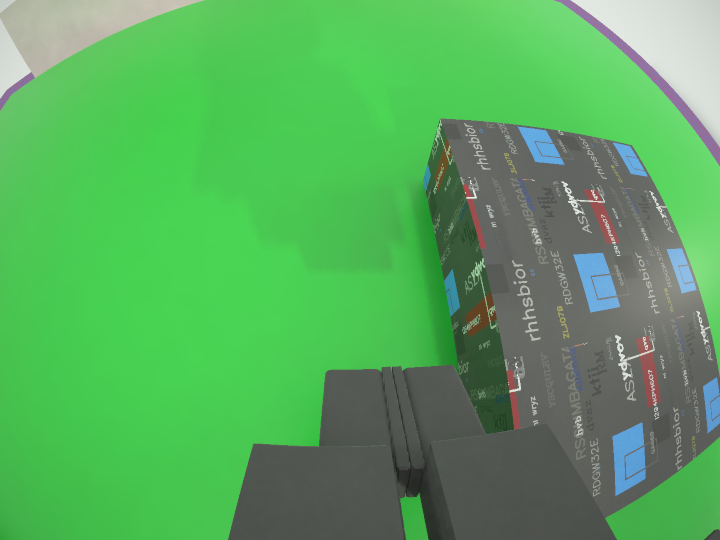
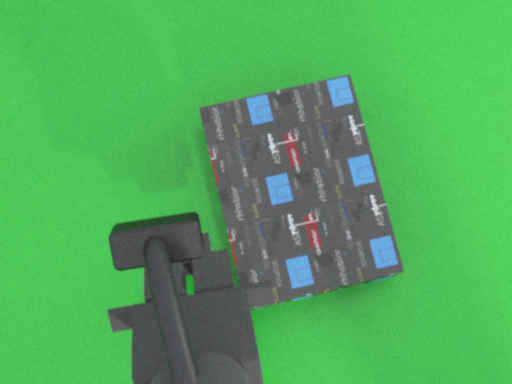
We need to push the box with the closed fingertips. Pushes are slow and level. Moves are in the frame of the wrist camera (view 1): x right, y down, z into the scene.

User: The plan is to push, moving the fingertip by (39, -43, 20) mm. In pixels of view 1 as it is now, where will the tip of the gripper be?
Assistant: (500, 226)

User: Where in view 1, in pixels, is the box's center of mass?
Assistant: (593, 302)

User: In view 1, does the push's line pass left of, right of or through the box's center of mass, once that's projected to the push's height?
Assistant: Left of it

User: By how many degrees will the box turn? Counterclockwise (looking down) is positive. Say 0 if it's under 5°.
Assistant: -15

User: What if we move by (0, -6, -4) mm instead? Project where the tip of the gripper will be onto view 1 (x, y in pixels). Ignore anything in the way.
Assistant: (392, 364)
